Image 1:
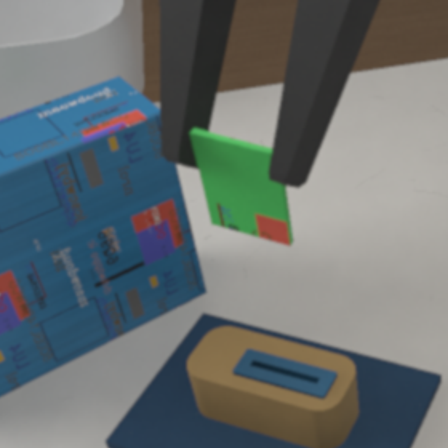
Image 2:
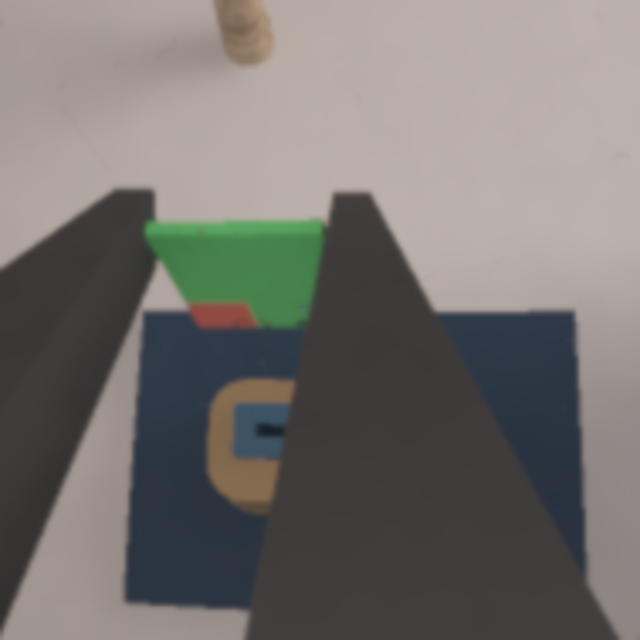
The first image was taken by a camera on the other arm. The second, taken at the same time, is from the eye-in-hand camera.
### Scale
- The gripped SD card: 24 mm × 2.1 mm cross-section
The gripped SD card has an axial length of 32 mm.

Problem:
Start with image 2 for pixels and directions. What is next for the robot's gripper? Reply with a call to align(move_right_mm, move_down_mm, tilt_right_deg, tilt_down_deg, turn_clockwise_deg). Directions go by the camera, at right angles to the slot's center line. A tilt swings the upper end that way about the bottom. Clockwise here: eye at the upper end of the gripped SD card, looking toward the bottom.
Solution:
align(0.4, 5.0, 4, 6, 0)
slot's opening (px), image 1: (284, 371)
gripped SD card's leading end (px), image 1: (252, 233)
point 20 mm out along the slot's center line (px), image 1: (277, 328)
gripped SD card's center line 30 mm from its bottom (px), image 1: (236, 147)
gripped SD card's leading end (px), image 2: (276, 320)
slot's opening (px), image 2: (316, 431)
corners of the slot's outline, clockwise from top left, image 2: (255, 423), (378, 425), (377, 438), (254, 436)
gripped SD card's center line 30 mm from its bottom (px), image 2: (235, 233)
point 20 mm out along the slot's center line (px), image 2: (305, 410)
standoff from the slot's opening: 62 mm
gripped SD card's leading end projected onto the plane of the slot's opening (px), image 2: (315, 407)
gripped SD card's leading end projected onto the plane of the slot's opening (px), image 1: (278, 382)
